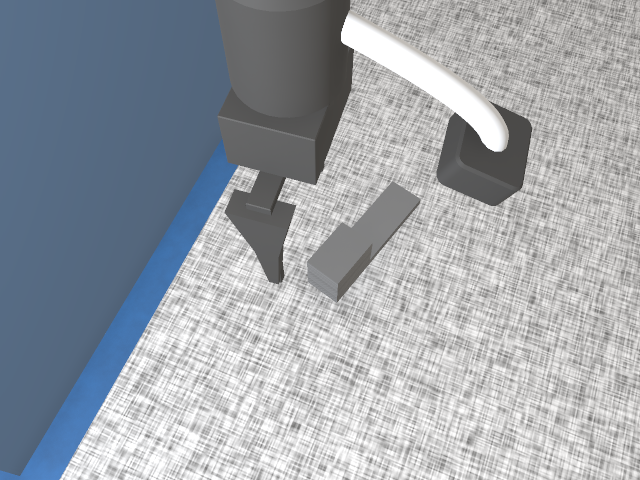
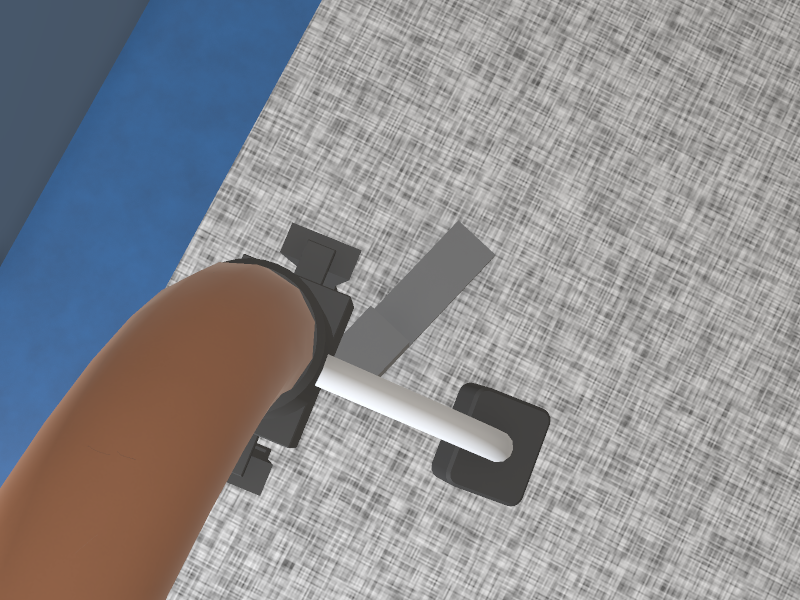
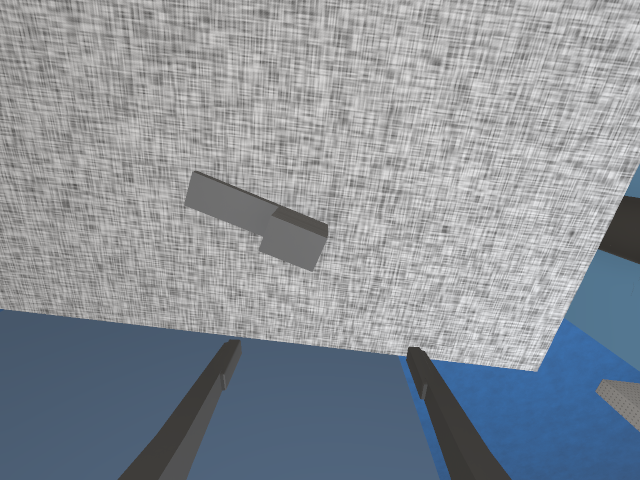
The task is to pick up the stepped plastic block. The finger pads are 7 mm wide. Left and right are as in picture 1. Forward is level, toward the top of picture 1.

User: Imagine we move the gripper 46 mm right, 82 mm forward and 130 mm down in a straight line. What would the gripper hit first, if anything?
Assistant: The stepped plastic block
